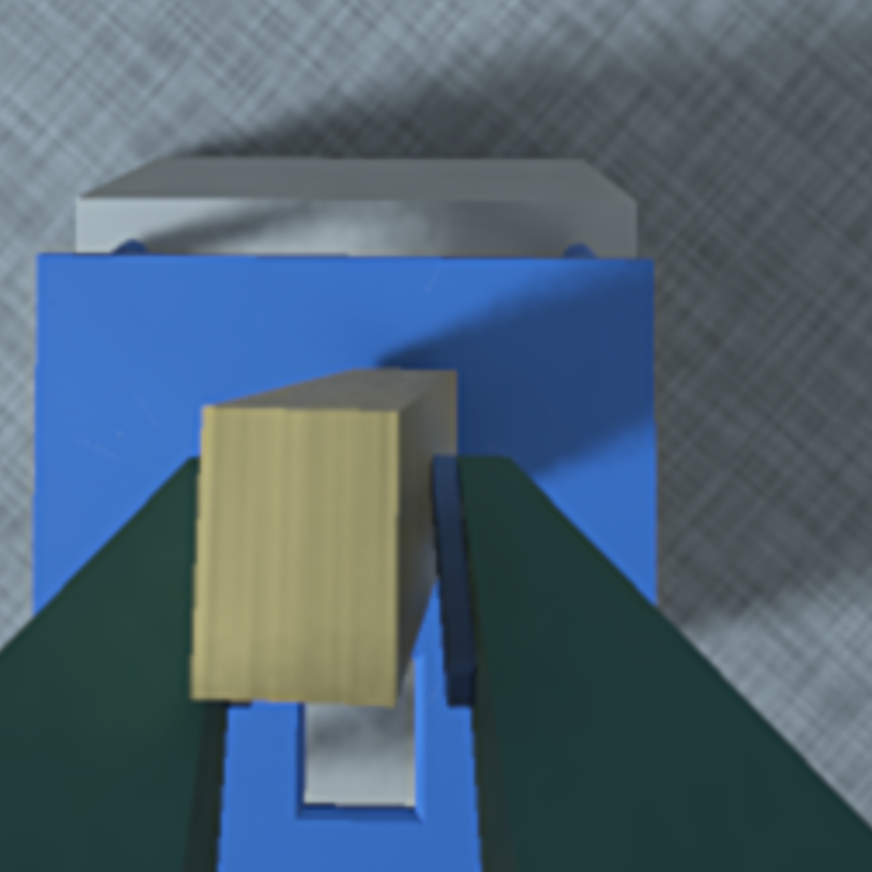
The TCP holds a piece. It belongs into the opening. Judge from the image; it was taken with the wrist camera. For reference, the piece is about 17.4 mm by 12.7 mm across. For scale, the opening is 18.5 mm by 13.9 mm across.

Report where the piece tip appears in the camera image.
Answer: [404, 442]
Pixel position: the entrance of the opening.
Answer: [359, 736]
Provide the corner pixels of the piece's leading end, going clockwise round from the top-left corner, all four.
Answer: [354, 368], [456, 370], [456, 519], [352, 515]
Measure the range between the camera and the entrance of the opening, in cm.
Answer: 21.5 cm
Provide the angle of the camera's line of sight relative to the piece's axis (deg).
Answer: 6
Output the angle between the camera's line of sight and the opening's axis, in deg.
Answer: 24
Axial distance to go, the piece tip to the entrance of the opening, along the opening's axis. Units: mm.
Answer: 3.9 mm
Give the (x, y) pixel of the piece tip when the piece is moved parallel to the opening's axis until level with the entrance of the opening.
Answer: [405, 434]
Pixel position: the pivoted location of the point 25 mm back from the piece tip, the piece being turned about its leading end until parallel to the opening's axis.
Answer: [403, 505]
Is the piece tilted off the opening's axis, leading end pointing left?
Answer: no
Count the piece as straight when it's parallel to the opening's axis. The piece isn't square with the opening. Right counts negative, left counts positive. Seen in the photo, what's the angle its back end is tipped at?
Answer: 4°
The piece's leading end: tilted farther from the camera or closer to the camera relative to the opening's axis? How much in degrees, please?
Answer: 11° farther
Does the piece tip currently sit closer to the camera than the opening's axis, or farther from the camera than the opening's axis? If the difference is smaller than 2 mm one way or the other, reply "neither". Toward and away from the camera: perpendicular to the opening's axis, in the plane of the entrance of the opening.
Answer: closer
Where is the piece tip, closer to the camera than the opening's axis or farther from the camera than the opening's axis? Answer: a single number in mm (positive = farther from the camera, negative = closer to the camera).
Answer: -37.5
